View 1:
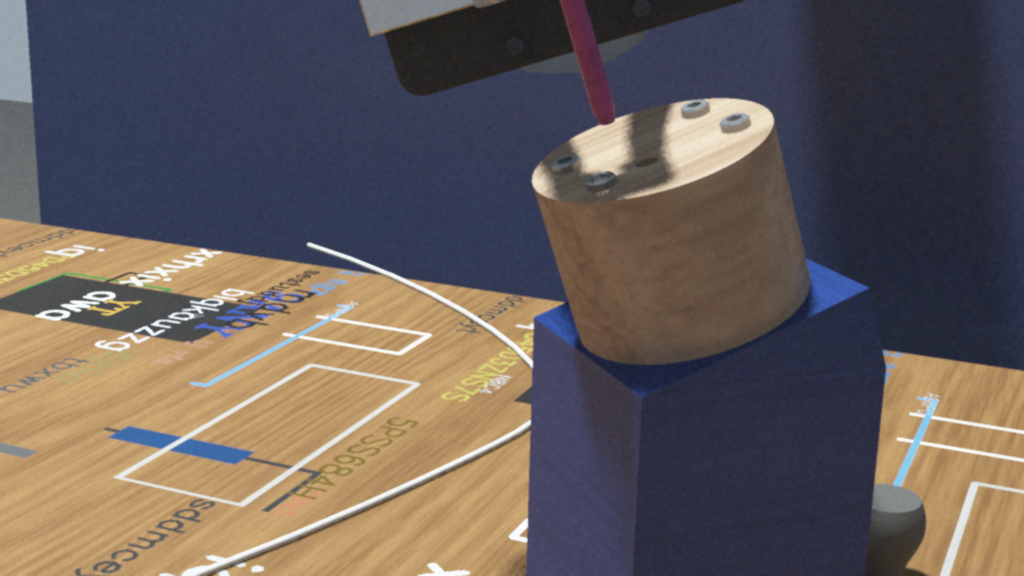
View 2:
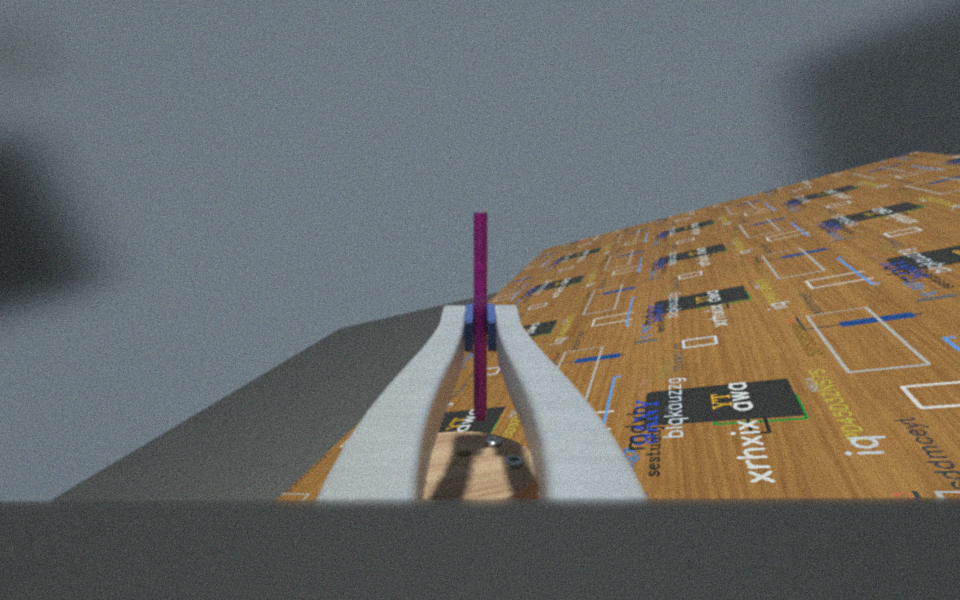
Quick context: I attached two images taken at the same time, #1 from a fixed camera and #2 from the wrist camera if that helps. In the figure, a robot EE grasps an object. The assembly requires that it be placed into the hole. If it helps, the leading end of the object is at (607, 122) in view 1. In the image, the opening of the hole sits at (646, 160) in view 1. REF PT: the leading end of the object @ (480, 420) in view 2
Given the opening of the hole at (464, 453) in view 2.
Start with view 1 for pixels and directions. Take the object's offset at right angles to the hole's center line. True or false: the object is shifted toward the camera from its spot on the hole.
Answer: True
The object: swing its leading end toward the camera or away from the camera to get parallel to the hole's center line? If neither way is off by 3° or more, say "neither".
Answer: neither
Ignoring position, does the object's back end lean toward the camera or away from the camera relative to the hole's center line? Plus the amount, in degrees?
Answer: Away, 1°
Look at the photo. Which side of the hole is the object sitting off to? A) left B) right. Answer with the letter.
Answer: A
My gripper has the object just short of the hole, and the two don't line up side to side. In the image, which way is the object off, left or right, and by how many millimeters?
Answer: Left, 5.4 mm
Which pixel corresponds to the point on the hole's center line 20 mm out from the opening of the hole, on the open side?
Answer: (621, 66)
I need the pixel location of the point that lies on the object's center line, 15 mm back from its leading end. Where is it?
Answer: (586, 50)
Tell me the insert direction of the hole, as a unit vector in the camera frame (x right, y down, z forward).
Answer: [0.28, 0.88, 0.39]
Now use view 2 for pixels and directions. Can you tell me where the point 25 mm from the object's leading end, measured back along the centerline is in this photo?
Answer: (480, 346)
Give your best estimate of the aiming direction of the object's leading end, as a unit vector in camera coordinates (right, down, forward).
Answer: [0.00, 0.99, 0.11]
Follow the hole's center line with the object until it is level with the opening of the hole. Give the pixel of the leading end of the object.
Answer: (480, 450)
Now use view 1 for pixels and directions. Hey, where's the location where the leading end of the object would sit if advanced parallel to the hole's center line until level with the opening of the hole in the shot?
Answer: (621, 171)
